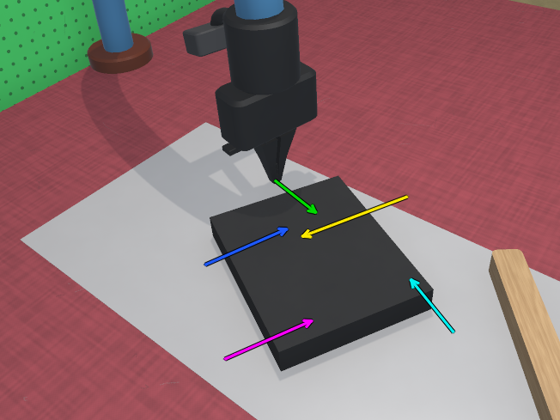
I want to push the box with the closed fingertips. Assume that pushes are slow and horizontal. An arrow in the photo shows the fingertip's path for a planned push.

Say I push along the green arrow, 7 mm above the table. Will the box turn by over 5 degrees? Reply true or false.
true
